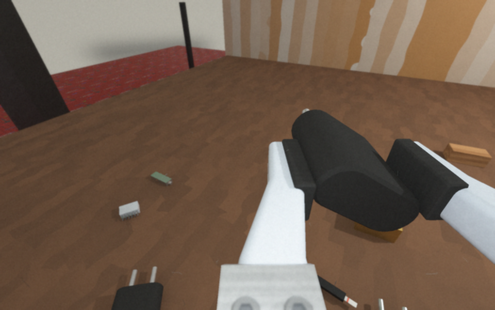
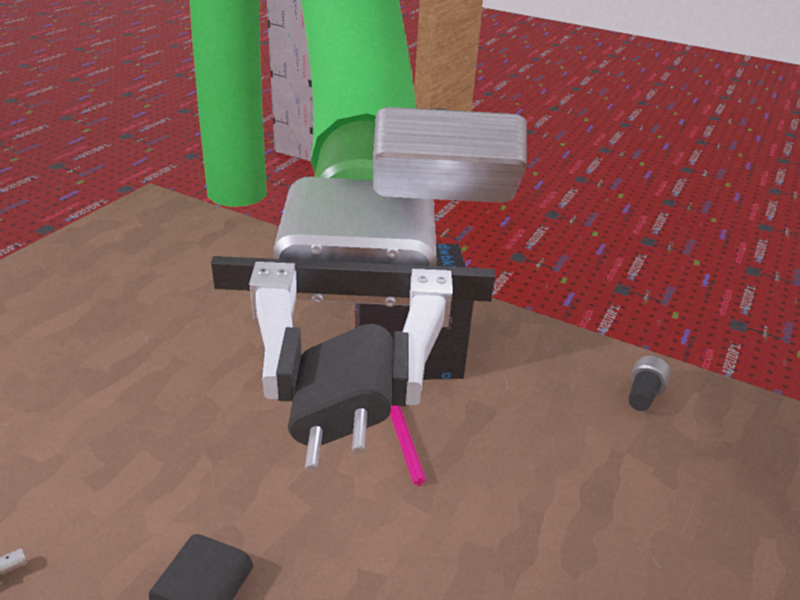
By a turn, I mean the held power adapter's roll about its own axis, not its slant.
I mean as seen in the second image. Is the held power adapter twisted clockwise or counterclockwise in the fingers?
counterclockwise
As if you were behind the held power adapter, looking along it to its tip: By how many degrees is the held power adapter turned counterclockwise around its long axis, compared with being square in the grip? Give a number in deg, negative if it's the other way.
-31
